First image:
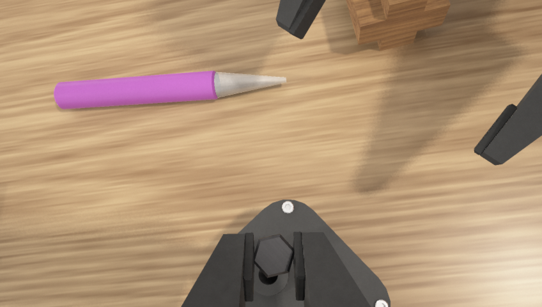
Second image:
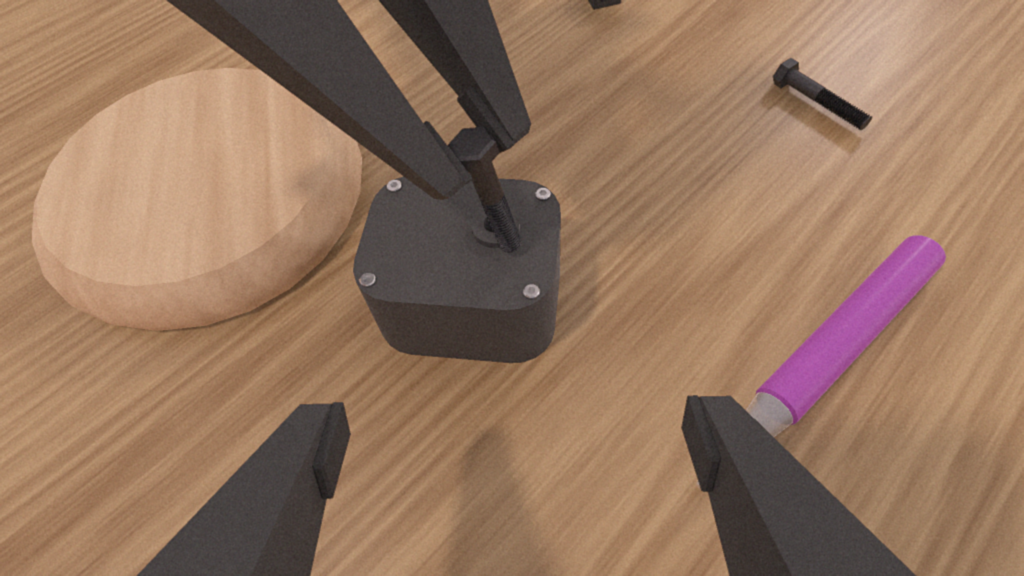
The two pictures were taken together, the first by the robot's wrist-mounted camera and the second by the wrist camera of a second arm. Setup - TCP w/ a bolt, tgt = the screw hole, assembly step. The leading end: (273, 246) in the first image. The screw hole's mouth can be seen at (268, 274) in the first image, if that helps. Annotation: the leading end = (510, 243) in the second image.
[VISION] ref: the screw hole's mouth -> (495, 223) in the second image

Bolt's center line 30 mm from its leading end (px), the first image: (273, 253)
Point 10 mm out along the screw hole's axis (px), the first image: (263, 274)
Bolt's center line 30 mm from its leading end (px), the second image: (479, 165)
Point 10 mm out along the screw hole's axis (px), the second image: (492, 198)
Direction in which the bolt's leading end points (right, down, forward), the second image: [0.23, 0.51, 0.83]
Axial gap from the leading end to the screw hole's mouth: 1.1 mm
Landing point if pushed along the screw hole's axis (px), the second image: (510, 246)
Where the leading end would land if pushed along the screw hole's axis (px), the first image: (274, 246)
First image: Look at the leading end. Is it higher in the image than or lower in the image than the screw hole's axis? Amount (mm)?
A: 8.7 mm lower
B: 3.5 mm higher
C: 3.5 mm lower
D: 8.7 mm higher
D
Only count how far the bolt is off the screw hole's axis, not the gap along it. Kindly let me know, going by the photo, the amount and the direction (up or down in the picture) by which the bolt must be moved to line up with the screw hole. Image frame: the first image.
Down, 8.7 mm
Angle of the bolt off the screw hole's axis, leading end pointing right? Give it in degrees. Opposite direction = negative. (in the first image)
-8
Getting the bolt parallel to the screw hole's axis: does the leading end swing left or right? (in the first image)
Right
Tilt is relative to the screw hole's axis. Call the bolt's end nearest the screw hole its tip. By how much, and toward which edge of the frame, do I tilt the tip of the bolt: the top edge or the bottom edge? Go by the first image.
6° toward the bottom edge
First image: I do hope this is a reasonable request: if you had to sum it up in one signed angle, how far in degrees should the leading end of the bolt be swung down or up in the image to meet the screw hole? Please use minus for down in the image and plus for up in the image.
-6°
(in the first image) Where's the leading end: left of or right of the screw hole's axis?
Right
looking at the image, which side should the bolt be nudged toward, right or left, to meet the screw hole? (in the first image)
left
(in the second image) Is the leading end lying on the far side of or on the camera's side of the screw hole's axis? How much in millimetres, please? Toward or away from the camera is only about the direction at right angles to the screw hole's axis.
Camera's side, 8.2 mm
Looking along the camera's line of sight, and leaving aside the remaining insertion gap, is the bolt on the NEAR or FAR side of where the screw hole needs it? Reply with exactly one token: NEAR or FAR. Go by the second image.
NEAR
